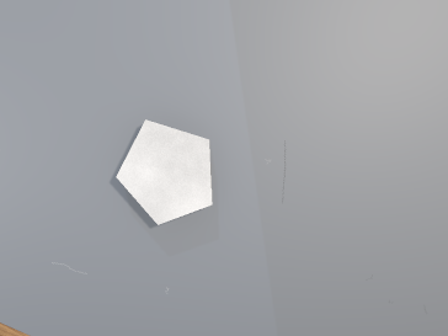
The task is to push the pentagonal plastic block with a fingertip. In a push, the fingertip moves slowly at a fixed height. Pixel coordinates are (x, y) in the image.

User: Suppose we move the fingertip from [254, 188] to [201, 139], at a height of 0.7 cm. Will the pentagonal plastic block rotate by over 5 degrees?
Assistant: Yes.
